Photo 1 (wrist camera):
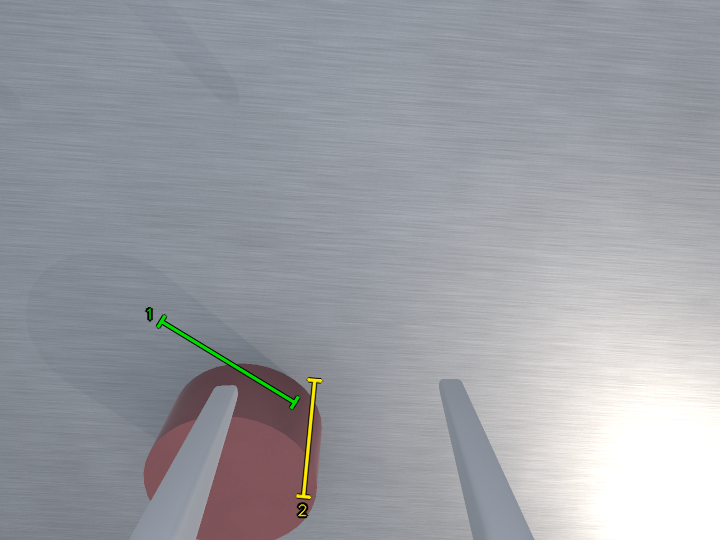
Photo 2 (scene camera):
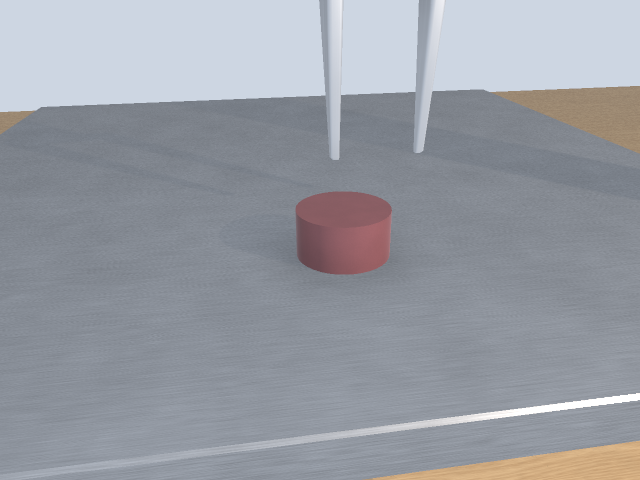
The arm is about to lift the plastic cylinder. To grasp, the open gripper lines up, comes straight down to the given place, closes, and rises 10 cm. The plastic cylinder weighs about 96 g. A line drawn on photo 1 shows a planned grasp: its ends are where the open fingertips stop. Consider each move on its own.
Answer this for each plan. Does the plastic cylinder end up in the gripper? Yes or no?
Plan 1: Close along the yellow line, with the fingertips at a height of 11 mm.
No
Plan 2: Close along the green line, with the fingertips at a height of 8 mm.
No
